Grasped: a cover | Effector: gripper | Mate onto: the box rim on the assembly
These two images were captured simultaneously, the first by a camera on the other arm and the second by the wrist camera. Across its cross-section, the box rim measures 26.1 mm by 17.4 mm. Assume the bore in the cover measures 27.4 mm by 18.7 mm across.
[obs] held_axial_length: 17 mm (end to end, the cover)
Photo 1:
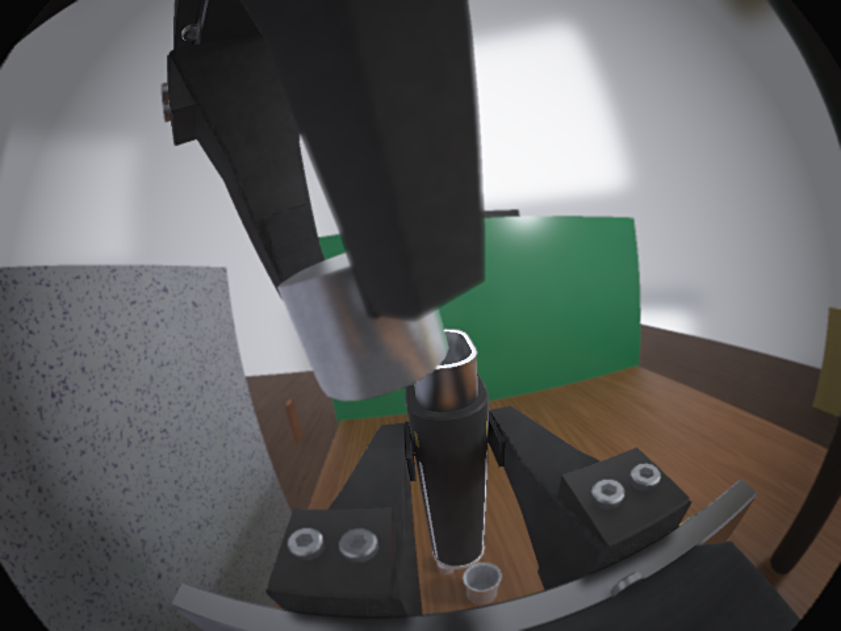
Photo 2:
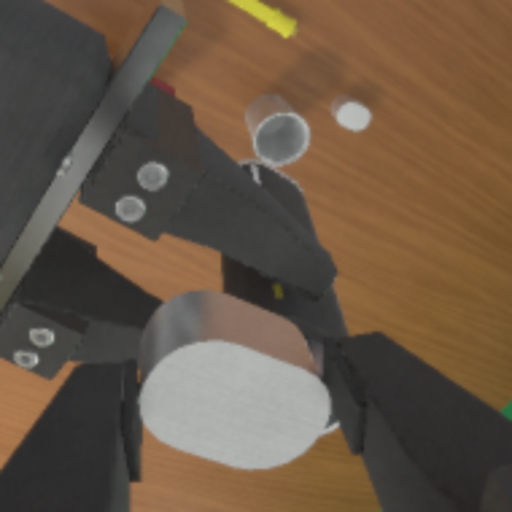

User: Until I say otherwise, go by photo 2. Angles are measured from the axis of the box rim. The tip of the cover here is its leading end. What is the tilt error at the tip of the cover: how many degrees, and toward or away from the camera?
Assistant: 8° away from the camera

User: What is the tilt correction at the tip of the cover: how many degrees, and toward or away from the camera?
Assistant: 8° toward the camera

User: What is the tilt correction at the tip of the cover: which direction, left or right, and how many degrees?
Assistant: Right, 6°

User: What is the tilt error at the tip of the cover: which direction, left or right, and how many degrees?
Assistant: Left, 6°

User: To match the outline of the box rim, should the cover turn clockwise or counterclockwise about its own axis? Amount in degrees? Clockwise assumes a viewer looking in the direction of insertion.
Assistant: 6 degrees clockwise

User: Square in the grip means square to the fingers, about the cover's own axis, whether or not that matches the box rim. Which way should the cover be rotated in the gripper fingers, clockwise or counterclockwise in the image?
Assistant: Counterclockwise

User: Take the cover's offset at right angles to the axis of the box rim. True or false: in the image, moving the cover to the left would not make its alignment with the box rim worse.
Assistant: False

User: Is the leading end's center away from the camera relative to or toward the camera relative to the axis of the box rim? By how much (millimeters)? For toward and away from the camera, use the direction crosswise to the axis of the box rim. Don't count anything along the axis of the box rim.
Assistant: 29.2 mm toward
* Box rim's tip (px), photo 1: [440, 346]
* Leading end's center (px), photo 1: [382, 350]
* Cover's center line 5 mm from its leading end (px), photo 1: [372, 324]
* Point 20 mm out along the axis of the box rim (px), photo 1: [433, 275]
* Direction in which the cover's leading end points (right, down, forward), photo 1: [0.27, 0.91, 0.32]
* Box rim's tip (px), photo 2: [299, 403]
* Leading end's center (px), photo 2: [225, 353]
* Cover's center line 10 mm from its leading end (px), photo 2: [232, 385]
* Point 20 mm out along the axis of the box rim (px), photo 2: [310, 473]
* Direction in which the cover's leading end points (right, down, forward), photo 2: [-0.02, -0.21, 0.98]
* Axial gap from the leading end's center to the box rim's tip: 13.5 mm
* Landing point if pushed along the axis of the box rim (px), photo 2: [223, 307]
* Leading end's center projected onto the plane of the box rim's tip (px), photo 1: [393, 414]
